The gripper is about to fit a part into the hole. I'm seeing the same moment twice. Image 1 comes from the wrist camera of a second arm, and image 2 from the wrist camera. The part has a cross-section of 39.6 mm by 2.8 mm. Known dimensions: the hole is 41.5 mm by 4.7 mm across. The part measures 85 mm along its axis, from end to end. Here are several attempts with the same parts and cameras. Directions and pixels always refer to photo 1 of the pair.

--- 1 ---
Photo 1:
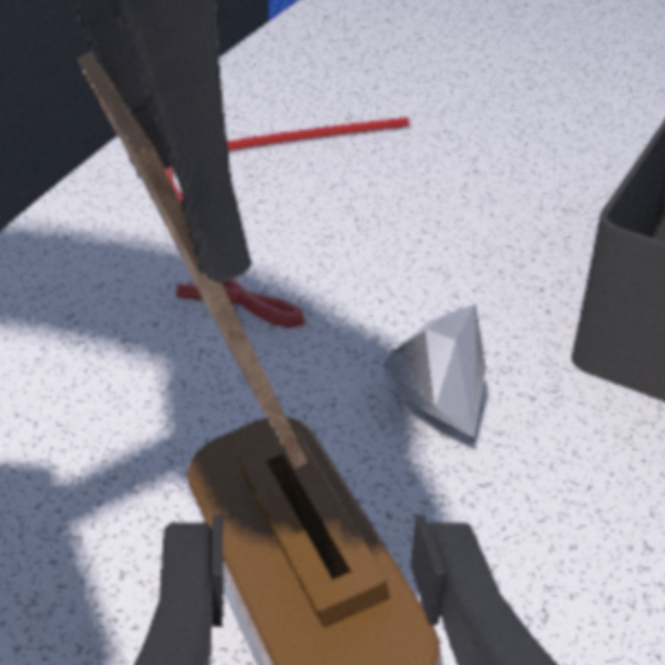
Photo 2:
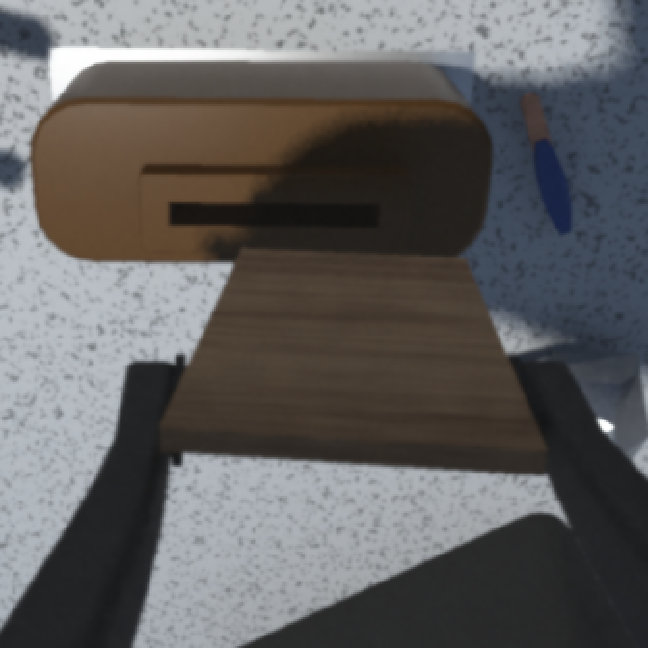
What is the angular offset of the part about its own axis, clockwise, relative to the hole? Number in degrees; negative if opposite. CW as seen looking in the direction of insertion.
1

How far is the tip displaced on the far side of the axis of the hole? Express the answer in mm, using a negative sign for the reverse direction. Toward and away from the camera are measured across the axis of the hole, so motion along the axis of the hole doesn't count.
13.7

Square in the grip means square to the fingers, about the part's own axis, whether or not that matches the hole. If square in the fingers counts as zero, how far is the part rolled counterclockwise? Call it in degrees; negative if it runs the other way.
-1

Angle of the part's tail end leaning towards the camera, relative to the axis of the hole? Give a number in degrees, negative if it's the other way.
6
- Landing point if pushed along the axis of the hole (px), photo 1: (287, 473)
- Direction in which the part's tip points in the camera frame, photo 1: [0.35, 0.53, 0.77]

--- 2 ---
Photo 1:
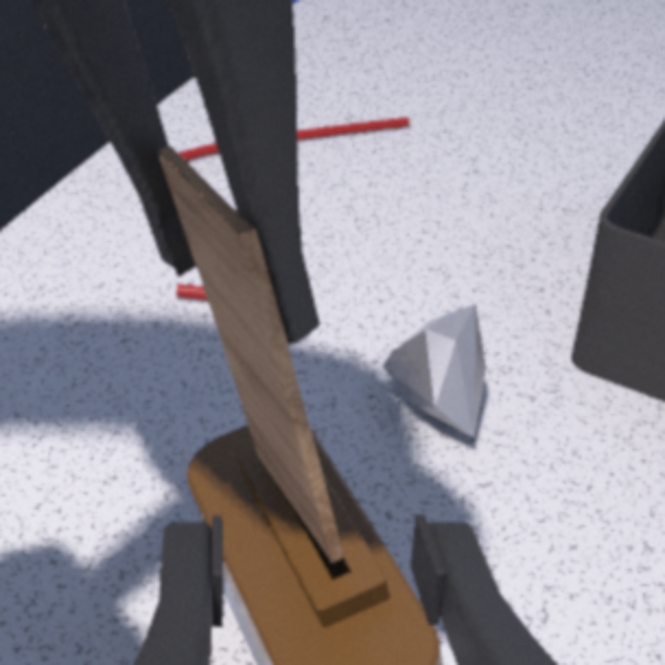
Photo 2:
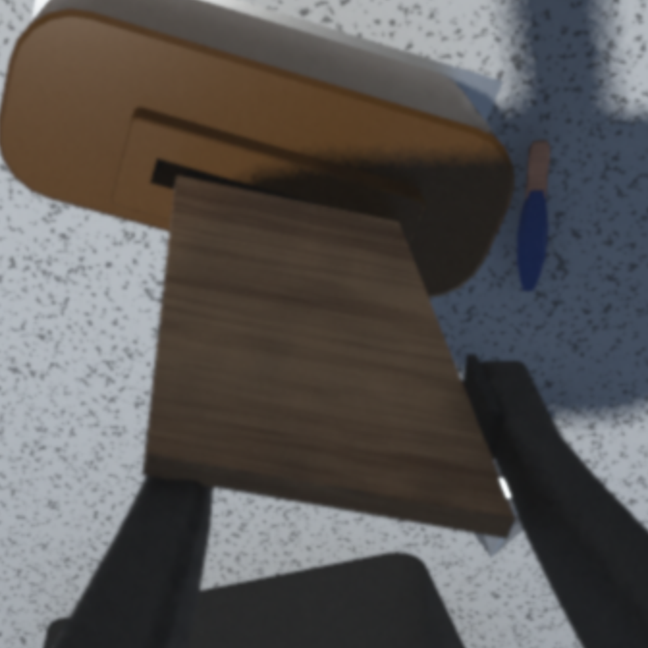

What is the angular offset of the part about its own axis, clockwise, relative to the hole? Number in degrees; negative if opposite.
-4

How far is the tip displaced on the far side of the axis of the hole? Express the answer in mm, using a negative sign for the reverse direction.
3.1

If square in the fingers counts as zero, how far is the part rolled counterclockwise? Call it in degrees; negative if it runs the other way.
-13

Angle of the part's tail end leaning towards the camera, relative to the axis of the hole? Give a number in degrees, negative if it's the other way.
0
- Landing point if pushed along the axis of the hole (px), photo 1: (299, 504)
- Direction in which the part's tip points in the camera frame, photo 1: [0.26, 0.65, 0.71]
